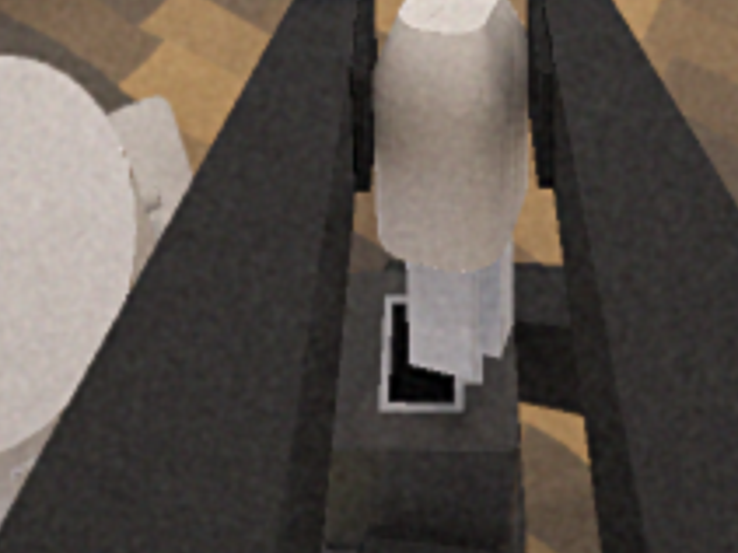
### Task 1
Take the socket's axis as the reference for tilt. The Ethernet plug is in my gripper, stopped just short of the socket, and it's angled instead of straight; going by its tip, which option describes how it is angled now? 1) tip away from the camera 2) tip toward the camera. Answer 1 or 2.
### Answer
2
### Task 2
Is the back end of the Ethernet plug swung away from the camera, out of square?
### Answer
Yes
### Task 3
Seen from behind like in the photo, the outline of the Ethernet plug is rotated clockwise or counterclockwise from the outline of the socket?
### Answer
clockwise
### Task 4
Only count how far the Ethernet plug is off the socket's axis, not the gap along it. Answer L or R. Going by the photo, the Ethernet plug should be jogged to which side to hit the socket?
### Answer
L
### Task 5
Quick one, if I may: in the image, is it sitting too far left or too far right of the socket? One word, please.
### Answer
right
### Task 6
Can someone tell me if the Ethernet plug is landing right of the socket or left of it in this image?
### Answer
It's landing right of it.
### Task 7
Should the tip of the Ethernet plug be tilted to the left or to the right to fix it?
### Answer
The tip should be tilted to the left.
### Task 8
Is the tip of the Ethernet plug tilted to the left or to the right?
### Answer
The tip is tilted to the right.
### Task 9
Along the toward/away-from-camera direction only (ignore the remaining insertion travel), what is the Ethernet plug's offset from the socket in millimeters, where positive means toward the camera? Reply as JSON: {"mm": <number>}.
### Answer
{"mm": 4.8}
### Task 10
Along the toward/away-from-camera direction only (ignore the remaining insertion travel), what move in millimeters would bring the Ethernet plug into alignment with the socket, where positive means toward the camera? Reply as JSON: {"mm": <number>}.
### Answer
{"mm": -4.8}
